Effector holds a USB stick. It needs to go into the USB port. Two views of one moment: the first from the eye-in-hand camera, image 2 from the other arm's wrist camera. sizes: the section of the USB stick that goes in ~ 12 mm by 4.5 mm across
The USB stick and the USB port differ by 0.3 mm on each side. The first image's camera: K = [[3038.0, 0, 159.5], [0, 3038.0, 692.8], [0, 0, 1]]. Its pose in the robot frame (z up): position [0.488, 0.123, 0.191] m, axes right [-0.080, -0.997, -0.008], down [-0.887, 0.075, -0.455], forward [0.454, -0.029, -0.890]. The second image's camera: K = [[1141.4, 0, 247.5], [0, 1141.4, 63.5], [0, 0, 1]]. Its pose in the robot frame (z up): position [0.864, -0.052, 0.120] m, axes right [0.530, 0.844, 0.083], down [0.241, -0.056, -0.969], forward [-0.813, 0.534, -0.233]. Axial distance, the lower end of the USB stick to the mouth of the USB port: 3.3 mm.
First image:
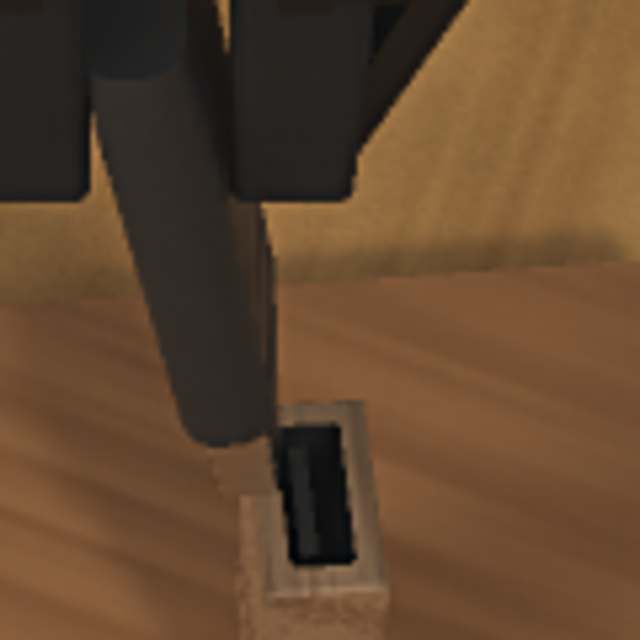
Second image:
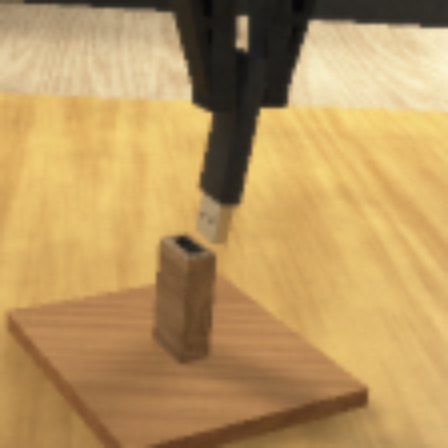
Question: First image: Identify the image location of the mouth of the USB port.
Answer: [315, 494]
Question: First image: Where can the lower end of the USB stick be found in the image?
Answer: [250, 427]
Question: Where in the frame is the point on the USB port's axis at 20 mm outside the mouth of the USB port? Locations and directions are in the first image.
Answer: [325, 347]
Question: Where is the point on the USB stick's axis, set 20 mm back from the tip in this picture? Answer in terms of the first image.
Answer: [213, 282]
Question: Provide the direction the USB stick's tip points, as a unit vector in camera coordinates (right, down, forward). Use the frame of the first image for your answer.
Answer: [0.16, 0.43, 0.89]
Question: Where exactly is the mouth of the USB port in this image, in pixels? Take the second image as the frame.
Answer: [187, 245]
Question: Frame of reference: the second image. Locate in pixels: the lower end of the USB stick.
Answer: [210, 237]
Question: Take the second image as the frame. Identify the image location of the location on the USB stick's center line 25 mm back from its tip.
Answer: [227, 152]
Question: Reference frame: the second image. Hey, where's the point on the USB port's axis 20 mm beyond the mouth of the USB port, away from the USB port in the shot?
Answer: [193, 178]
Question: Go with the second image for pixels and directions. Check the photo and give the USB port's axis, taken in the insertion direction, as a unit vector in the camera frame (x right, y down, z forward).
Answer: [-0.08, 0.97, 0.23]
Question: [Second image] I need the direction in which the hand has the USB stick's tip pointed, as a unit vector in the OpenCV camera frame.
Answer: [-0.20, 0.97, 0.14]
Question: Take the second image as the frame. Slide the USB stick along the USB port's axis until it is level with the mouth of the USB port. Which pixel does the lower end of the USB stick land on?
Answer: [209, 248]
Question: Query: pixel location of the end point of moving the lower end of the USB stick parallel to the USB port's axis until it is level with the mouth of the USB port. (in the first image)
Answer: [249, 451]
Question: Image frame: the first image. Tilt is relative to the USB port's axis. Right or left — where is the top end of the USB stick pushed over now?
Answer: It is pushed over to the left.
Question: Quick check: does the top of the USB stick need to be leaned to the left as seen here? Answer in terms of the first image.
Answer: No.
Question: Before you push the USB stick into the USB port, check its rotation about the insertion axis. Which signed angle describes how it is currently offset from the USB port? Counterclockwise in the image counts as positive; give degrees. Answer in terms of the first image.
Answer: -5°
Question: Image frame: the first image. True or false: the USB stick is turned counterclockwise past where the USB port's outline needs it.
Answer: False
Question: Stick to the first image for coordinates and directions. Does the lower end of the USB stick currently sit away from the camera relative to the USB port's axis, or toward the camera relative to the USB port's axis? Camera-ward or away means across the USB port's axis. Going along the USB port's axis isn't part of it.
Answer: Away
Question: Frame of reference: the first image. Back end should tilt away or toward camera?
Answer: away
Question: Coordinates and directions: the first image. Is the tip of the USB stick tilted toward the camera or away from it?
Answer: away
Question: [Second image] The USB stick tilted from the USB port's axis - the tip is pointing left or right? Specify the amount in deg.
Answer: 7° left
